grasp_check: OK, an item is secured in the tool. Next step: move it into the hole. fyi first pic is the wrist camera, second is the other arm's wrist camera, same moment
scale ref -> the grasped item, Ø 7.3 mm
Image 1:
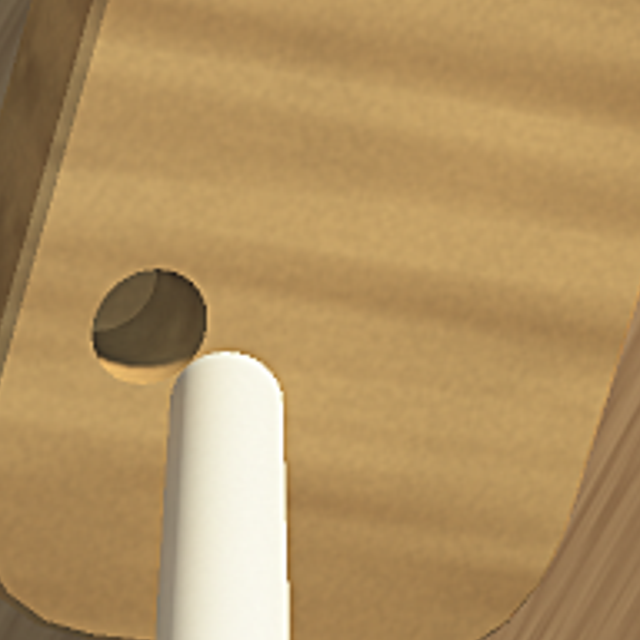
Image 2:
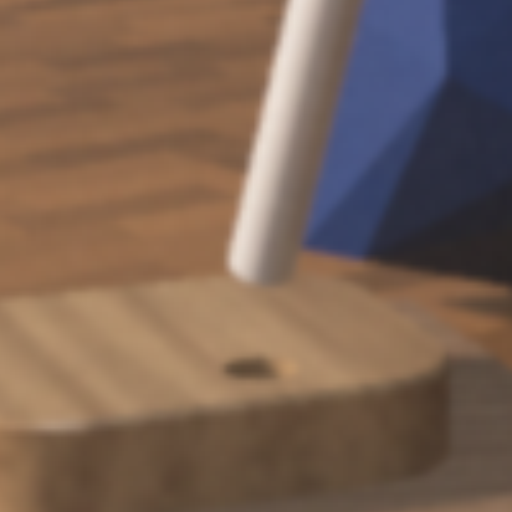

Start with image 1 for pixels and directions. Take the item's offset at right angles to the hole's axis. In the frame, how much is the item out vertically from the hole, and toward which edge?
1.5 mm, toward the bottom edge

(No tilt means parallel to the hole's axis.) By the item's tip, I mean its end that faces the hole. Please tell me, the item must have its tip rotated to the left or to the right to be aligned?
To the left.

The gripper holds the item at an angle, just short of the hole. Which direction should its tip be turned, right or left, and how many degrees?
Left, 21 degrees

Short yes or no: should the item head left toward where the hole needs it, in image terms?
Yes

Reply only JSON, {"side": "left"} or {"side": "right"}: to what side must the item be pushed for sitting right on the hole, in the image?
{"side": "left"}
